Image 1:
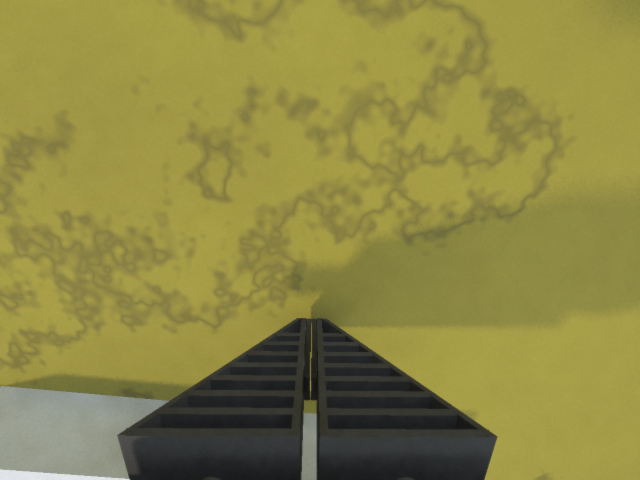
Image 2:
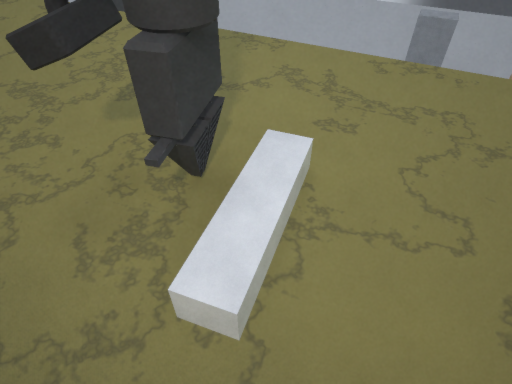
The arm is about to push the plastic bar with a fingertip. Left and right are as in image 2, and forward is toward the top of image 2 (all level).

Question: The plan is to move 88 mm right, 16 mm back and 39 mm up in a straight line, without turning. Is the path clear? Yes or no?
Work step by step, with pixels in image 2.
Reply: Path of the gripper's tip: (198, 172) to (308, 146)
Height above the table: 6 mm to 45 mm
After 43 mm, a finger hits the plastic bar at (247, 161).
Answer: No
